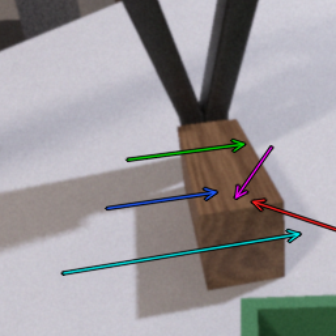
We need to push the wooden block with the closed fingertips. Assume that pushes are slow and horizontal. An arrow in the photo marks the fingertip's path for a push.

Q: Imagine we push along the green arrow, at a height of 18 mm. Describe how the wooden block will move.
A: It slides, and turns clockwise by about 45° (seen from above).
